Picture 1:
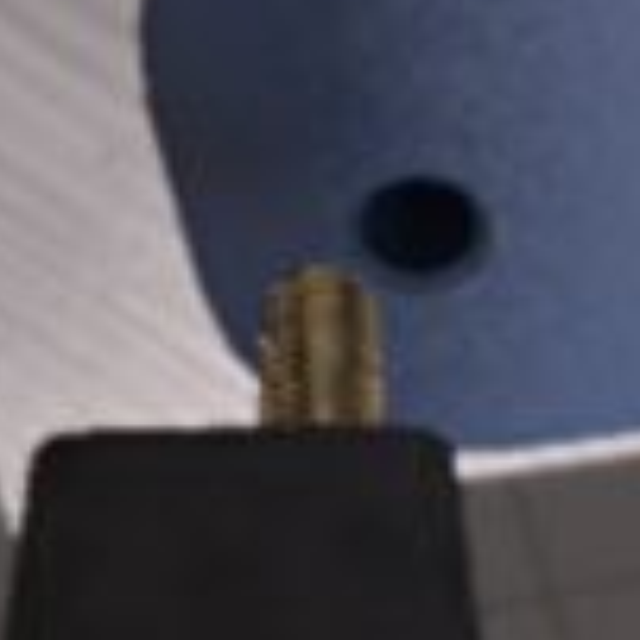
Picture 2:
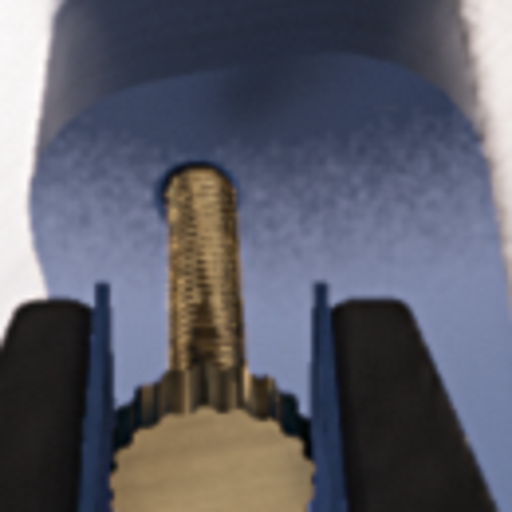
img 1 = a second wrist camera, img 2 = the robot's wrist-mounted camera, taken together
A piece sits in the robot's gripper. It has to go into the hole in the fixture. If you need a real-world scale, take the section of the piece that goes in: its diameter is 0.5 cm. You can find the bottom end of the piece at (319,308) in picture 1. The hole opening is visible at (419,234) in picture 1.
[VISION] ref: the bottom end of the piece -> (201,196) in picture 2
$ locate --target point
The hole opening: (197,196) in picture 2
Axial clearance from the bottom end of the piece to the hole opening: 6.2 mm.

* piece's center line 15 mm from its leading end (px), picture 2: (206,332)
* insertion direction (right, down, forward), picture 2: [0.02, -0.56, 0.83]
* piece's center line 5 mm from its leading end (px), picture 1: (317,376)
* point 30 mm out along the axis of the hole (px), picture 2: (195,478)
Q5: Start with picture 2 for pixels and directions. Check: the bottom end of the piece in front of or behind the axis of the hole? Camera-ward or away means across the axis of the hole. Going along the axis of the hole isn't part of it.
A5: in front
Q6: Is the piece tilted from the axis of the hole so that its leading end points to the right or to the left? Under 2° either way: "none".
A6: none
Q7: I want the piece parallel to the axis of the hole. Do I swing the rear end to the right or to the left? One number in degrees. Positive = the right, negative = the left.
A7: -1
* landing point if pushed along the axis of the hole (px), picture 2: (201,147)
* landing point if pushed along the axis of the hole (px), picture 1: (321,227)
